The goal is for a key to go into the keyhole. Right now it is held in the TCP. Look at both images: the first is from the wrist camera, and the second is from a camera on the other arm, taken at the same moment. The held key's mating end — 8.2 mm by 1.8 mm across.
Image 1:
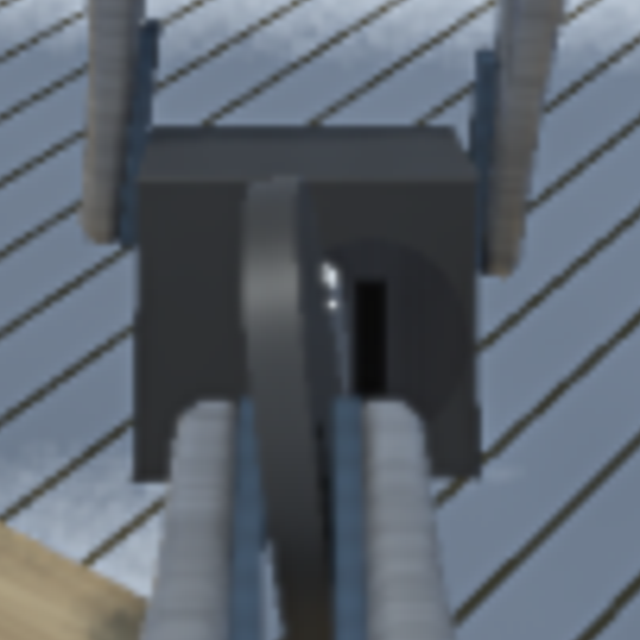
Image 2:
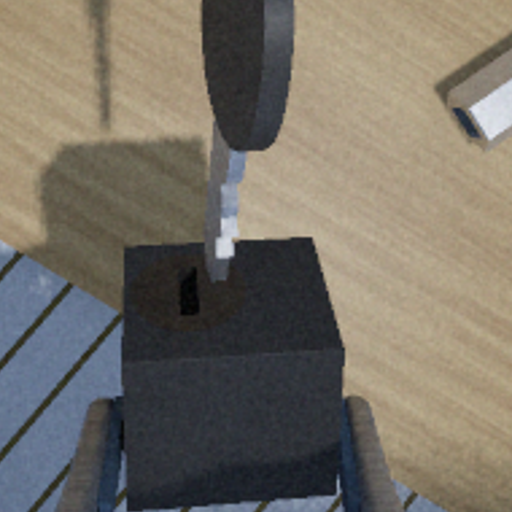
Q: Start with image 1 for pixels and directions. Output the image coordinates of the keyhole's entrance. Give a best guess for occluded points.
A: (370, 340)
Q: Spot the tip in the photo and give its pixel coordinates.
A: (330, 301)
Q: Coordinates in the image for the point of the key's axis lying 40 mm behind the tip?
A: (297, 461)
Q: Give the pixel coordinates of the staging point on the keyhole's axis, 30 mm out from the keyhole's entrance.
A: (395, 474)
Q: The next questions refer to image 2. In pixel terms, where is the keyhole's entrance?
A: (188, 290)
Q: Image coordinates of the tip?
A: (216, 273)
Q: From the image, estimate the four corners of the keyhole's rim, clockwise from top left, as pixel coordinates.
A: (177, 268), (196, 267), (200, 314), (180, 315)
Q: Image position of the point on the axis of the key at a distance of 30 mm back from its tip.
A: (239, 42)
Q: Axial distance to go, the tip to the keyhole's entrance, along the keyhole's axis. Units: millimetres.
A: 5.4 mm
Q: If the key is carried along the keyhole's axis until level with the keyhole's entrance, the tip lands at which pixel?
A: (216, 311)
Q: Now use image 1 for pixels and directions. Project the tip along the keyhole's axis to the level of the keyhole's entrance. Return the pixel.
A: (328, 283)
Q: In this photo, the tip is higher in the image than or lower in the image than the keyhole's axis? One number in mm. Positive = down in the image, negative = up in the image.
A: -4.0
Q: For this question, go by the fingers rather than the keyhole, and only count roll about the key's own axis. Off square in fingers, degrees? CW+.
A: -8°
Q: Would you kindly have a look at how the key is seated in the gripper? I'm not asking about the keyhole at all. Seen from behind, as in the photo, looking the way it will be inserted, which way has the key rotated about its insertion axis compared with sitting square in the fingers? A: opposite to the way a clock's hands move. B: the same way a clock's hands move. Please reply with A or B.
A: A
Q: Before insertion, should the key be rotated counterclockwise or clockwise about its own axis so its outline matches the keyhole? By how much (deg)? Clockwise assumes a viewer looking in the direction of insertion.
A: Clockwise, 8°
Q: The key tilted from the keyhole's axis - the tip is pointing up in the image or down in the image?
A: Down
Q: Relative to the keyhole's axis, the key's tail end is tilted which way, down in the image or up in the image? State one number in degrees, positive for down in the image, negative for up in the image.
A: -2
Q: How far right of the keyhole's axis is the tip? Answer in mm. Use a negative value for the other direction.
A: -3.1
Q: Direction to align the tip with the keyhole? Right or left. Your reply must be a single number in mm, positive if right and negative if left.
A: 3.1
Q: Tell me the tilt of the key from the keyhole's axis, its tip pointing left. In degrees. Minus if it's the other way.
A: -4
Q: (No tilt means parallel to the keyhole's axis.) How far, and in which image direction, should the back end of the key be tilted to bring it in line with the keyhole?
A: 4° to the right
